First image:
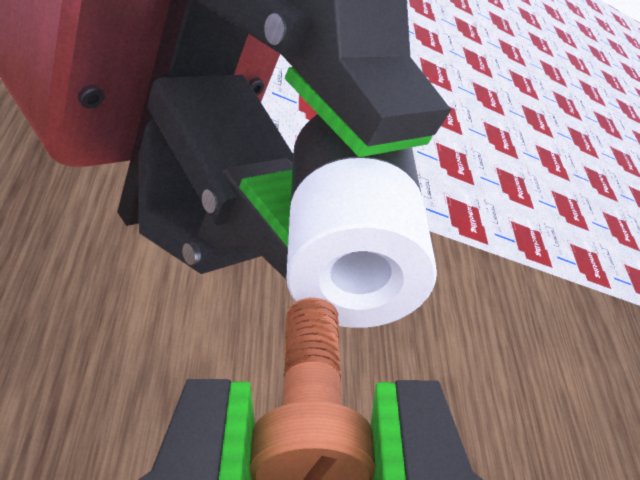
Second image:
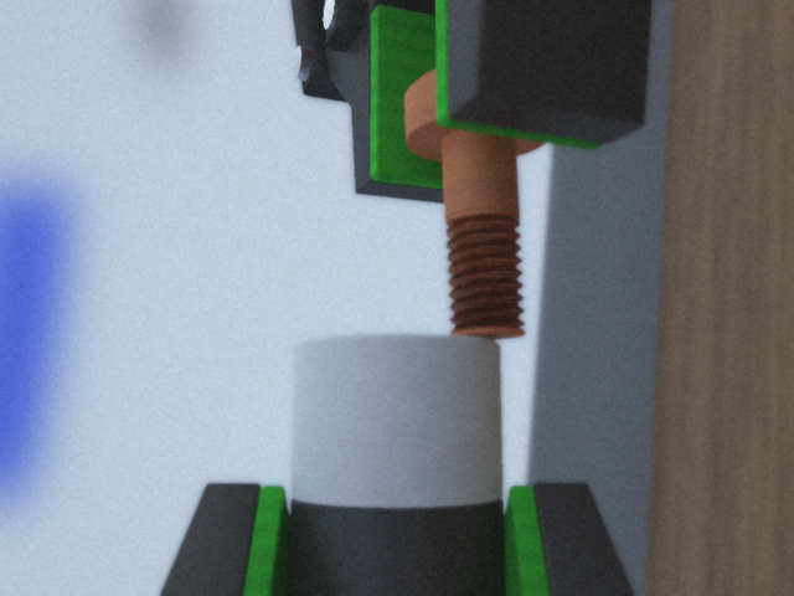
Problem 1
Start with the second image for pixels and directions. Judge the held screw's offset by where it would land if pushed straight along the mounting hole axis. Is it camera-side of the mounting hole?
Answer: Yes.
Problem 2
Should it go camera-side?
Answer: No.
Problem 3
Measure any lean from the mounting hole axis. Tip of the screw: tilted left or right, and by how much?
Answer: Right by 1.6°
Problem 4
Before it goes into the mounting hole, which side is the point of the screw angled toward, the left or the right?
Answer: It's angled toward the right.
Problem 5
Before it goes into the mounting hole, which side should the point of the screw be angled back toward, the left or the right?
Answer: It should be angled back toward the left.
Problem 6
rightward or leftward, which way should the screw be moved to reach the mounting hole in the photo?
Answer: leftward
